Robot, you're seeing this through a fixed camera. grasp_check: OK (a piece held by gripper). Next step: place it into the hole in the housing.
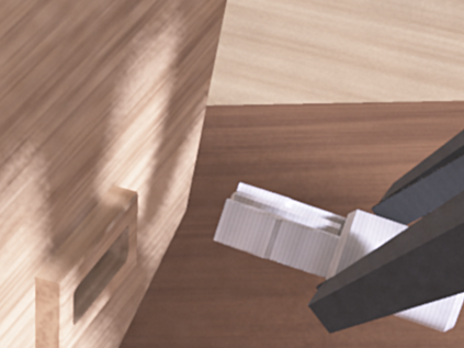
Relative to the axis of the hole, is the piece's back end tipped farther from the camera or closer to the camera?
Farther
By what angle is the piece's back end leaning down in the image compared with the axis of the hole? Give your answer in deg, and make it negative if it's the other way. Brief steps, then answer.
Tip at (227, 210)
20 mm back along its center line: (362, 256)
If it were straight, that would be at (361, 247)
The difference has a component of 7.8 px down in the image
At about 7.19 px/mm, that's 7.8 / 7.19 = 1.1 mm
Its back end leans asin(1.1 / 20) = 3° that way, so its tip points up in the image
Final answer: 3
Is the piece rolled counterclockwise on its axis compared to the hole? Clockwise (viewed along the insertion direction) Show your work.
Across its tip, its midline runs from (221, 230) to (233, 191)
Matched to the hole, that would run from (222, 226) to (232, 194)
So it's rolled about 25° clockwise
Final answer: No
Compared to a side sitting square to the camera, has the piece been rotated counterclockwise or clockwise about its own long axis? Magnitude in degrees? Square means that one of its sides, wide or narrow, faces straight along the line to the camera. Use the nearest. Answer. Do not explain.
11° counterclockwise
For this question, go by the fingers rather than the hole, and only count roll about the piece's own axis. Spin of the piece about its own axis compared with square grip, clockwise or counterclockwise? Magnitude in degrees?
22° clockwise
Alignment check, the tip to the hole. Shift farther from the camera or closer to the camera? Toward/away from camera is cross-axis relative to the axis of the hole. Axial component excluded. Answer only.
Farther
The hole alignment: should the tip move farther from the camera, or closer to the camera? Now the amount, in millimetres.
10.7 mm farther
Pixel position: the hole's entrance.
(101, 274)
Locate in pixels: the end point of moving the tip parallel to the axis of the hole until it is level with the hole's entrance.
(103, 176)
